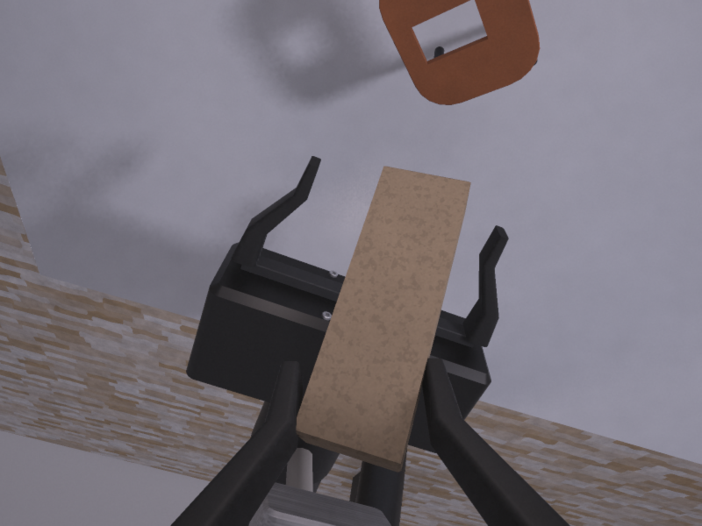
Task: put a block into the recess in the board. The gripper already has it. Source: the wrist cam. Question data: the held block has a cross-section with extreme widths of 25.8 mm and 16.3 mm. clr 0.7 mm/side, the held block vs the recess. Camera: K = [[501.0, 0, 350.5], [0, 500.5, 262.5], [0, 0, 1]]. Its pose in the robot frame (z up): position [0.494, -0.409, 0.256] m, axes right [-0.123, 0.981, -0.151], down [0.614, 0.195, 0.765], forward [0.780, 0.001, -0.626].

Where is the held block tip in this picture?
(426, 188)
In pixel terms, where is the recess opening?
(449, 33)
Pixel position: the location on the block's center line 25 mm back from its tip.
(405, 258)
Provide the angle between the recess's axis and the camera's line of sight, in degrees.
26 degrees
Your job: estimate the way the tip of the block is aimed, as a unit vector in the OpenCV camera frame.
[0.30, -0.86, 0.41]
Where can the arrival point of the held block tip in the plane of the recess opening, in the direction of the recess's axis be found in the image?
(438, 42)
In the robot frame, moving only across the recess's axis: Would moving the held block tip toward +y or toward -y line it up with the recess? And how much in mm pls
+y, 3 mm
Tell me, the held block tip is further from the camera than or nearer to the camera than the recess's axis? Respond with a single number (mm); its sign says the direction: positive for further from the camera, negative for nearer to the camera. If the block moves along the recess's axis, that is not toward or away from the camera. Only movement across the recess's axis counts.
4
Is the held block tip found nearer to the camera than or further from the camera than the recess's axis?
Further
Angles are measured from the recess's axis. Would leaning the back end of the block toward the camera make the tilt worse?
No
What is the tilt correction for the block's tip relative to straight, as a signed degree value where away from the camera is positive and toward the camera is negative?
+13°
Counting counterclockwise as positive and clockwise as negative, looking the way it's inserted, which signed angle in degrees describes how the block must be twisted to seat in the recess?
27°
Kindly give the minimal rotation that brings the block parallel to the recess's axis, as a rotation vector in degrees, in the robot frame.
[-7, -14, 0]
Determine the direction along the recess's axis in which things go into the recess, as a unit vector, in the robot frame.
[0.00, 0.00, -1.00]
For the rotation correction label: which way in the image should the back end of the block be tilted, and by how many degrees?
Right, 10°
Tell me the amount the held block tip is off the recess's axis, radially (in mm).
5 mm
